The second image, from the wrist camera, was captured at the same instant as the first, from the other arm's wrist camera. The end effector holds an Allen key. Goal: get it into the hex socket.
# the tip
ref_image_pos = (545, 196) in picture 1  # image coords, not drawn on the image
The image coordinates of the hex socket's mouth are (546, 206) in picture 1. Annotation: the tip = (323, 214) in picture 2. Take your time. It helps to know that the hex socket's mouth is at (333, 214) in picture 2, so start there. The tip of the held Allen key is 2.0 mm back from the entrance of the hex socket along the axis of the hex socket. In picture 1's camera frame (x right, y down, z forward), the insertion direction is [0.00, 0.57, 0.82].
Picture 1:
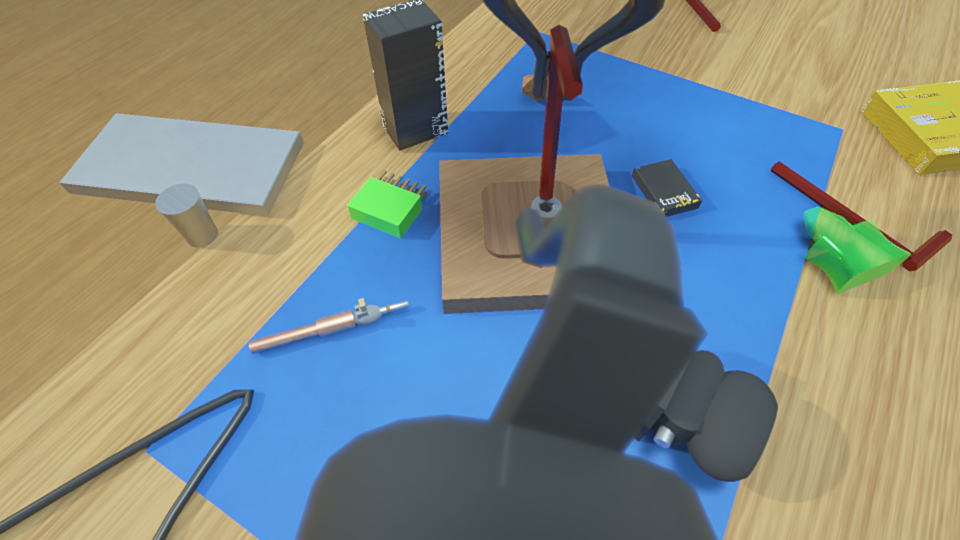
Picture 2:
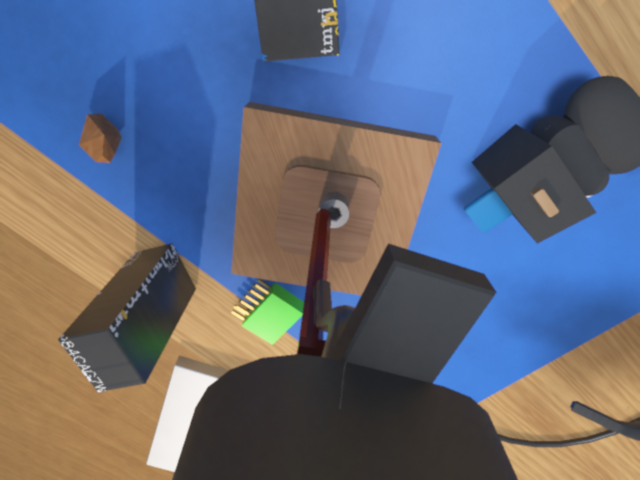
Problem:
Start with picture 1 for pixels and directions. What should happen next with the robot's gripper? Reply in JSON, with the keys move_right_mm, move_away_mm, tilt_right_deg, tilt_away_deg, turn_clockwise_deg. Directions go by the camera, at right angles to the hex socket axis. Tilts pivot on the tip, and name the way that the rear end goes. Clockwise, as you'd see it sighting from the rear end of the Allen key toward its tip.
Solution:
{"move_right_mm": 1.2, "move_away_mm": -4.3, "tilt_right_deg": 2, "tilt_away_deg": 1, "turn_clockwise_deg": 0}
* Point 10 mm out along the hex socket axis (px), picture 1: (548, 192)
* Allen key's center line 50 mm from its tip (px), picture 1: (553, 113)
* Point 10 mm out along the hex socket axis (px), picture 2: (332, 223)
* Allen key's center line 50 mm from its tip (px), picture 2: (317, 280)
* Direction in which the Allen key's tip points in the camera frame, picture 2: [0.05, -0.52, 0.85]
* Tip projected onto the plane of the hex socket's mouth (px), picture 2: (323, 212)
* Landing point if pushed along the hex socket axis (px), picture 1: (545, 199)
